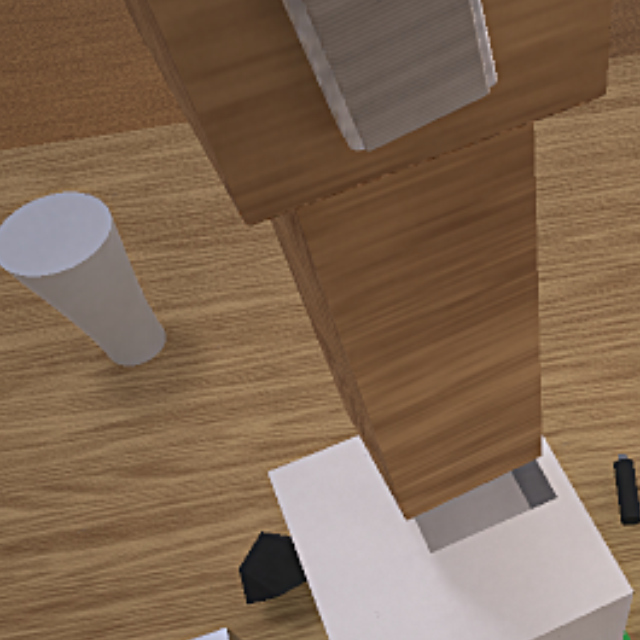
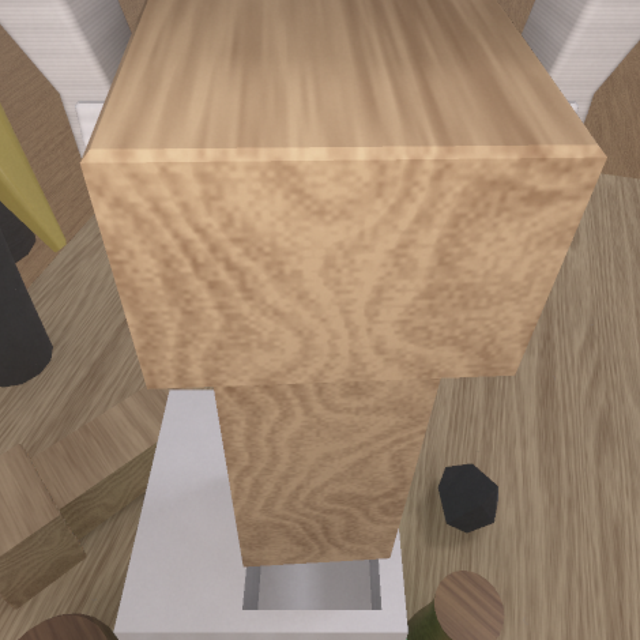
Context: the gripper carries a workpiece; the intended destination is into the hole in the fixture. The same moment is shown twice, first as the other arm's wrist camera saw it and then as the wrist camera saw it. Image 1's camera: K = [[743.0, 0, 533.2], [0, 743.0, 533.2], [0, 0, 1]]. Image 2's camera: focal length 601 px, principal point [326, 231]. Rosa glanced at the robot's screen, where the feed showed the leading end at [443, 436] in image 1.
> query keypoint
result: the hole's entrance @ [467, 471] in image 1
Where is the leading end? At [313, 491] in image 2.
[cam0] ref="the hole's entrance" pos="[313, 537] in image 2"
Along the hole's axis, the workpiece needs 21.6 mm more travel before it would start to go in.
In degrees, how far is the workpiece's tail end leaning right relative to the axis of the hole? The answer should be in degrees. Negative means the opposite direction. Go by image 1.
1

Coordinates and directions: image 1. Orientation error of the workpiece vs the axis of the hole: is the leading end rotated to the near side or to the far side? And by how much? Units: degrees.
near side, 2°

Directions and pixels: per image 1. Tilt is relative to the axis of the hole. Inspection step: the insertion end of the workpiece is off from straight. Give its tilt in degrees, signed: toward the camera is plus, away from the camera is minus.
2°
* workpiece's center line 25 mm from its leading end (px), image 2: [315, 450]

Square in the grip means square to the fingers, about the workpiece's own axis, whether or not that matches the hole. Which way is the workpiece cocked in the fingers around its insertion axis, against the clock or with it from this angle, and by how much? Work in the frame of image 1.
Against the clock, 4°
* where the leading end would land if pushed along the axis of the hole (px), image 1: [453, 476]
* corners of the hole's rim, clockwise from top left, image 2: [254, 476], [373, 476], [381, 610], [242, 610]
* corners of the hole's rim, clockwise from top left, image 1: [381, 446], [501, 397], [557, 497], [430, 553]
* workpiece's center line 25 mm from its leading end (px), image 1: [429, 376]

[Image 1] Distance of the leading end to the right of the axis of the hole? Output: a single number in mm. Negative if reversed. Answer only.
-4.5

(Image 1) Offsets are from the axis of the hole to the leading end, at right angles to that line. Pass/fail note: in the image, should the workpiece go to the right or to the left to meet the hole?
To the right
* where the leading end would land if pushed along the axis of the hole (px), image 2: [314, 523]

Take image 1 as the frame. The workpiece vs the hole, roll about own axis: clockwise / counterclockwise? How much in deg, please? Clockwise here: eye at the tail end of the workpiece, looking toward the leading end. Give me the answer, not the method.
counterclockwise, 4°

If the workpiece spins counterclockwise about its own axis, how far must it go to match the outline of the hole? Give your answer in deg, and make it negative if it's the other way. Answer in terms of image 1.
-4
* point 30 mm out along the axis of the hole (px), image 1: [454, 413]
